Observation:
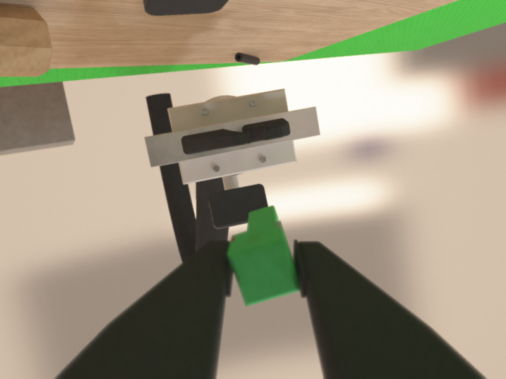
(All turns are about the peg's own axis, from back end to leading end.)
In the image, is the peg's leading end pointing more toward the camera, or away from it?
away
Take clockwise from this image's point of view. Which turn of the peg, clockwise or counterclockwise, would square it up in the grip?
clockwise
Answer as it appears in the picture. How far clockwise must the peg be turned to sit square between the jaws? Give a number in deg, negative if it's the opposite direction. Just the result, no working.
19
